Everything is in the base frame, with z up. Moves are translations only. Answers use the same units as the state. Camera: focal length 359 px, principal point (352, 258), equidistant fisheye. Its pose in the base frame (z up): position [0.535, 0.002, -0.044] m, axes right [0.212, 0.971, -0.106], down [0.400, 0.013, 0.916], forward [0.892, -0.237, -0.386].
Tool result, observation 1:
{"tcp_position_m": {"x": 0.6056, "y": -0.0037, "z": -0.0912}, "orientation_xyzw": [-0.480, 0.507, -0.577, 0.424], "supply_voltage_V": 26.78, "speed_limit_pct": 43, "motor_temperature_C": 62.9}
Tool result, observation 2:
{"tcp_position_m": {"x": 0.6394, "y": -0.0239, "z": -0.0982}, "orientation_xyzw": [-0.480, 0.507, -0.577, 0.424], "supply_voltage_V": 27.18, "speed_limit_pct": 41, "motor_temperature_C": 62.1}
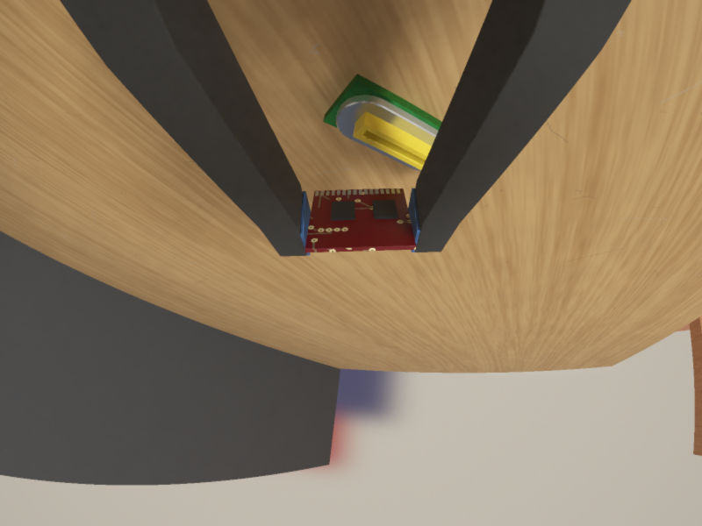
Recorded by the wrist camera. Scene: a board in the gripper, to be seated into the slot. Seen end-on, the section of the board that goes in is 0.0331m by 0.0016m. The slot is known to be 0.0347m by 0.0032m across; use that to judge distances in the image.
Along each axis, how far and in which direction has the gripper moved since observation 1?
{"x": 0.0338, "y": -0.0202, "z": -0.0070}
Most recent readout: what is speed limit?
41%
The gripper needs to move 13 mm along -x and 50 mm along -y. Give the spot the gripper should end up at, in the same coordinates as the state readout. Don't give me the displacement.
{"x": 0.6264, "y": -0.0739, "z": -0.0982}
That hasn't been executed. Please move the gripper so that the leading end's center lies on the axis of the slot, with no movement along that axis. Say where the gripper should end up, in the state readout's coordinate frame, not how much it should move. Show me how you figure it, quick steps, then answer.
Now at {"x": 0.6394, "y": -0.0239, "z": -0.0982}
Move by {"x": 0.0004, "y": 0.0153, "z": 0.0000}
x: 0.6394 + 0.0004 = 0.6398
y: -0.0239 + 0.0153 = -0.0086
z: -0.0982 + 0.0000 = -0.0982
Answer: {"x": 0.6398, "y": -0.0086, "z": -0.0982}
